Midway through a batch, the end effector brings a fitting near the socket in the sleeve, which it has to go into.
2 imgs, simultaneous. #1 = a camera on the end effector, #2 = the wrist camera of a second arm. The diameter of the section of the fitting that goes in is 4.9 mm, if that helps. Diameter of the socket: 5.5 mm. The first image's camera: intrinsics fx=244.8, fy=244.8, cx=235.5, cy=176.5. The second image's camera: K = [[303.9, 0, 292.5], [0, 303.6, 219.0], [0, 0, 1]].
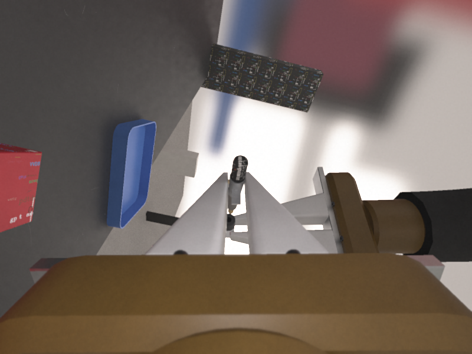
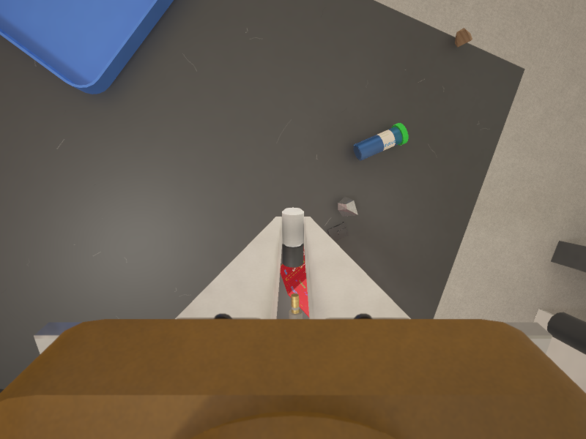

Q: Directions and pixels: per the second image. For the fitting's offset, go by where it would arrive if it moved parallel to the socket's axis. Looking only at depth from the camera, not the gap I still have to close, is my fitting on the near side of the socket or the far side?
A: It's on the near side.
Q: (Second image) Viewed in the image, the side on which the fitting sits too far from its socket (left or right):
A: Right
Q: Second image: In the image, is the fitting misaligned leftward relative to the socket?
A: No
